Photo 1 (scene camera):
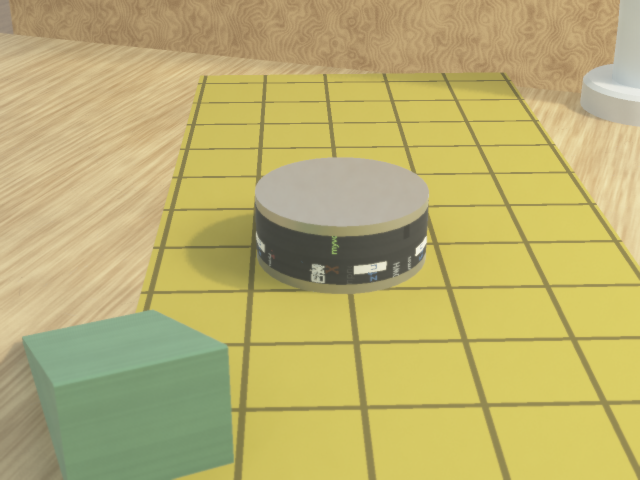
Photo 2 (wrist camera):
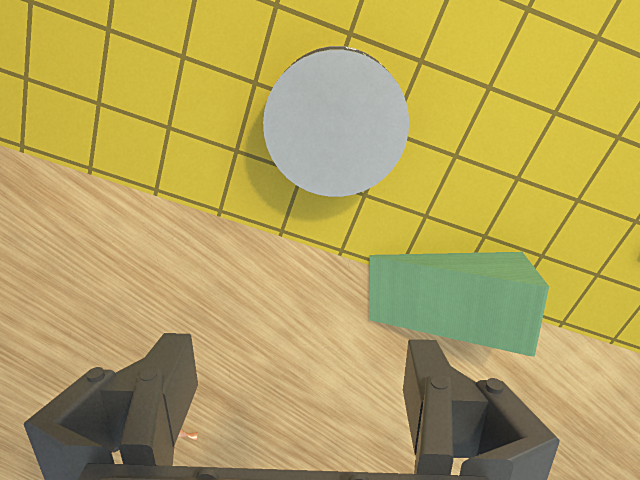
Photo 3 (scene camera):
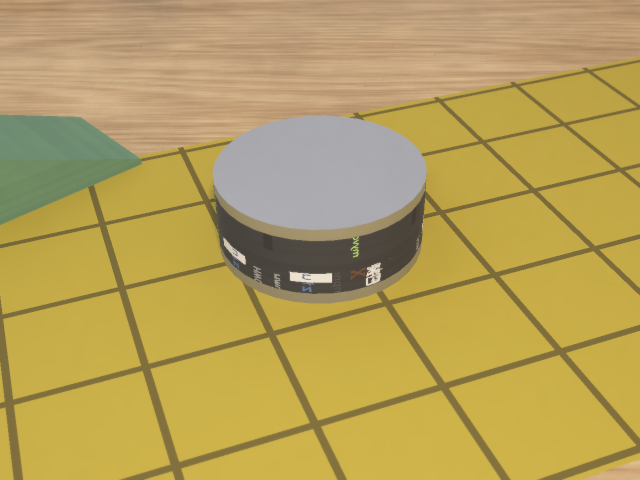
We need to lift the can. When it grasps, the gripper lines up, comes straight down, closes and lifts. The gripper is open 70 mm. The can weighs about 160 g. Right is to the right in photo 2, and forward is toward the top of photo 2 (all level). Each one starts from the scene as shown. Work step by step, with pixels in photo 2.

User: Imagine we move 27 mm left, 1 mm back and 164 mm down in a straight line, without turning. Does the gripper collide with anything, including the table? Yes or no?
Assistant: Path of the gripper's tip: (299, 363) to (275, 192)
Height above the table: 187 mm to 23 mm
After 156 mm, a finger hits the can at (347, 184).
Answer: Yes

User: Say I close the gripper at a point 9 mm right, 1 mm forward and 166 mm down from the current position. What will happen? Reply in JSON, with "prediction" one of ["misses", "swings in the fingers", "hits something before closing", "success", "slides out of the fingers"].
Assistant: Open fingertips: (278, 187) and (386, 189)
Their height above the table: 21 mm
Way in: clear.
The fingers overlap it by 14 mm from their tips.
They meet a corner or a slope.
That's too steep for friction to hold.
Answer: {"prediction": "slides out of the fingers"}
